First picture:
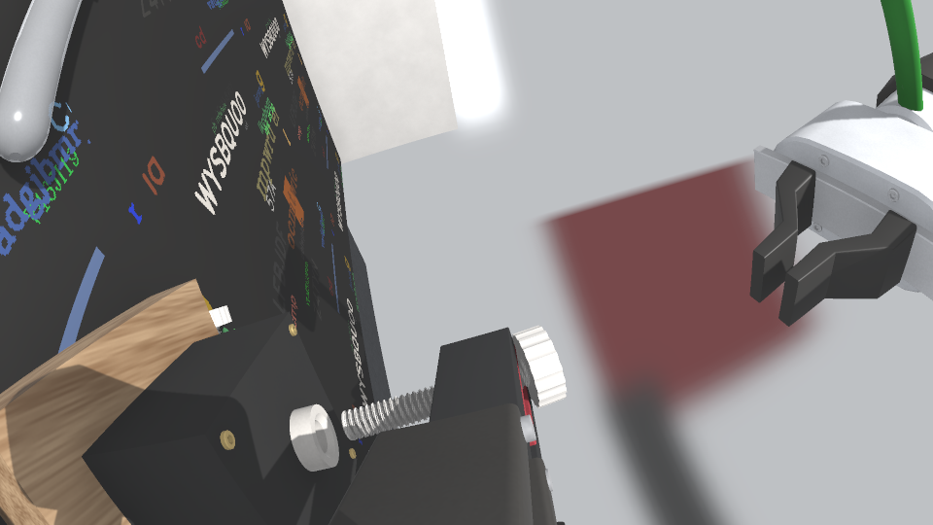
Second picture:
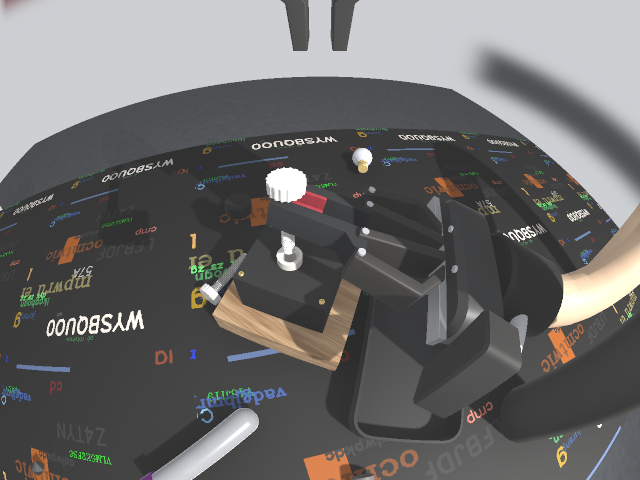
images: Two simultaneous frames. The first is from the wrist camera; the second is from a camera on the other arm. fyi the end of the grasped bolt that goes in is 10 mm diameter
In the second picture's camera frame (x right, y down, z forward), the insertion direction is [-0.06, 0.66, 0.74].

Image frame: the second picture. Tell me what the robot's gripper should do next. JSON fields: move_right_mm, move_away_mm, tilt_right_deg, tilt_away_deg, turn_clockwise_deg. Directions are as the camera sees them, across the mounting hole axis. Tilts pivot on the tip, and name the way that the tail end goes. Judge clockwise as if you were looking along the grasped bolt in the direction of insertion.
{"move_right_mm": 0.6, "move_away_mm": 1.4, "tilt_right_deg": 0, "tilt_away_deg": 0, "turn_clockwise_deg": 0}
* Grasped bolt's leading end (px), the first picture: (347, 425)
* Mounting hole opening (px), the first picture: (325, 435)
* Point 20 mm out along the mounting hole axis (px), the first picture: (384, 420)
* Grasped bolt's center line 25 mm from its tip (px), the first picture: (424, 404)
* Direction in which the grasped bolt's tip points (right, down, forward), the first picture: [-0.95, 0.30, -0.08]
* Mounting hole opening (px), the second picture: (289, 255)
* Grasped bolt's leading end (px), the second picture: (288, 249)
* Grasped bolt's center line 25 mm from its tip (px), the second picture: (287, 226)
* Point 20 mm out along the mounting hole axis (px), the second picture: (288, 238)
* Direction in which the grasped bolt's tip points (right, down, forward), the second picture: [-0.06, 0.66, 0.74]
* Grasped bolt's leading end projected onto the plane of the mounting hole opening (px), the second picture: (288, 256)
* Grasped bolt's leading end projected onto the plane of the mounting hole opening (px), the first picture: (323, 432)
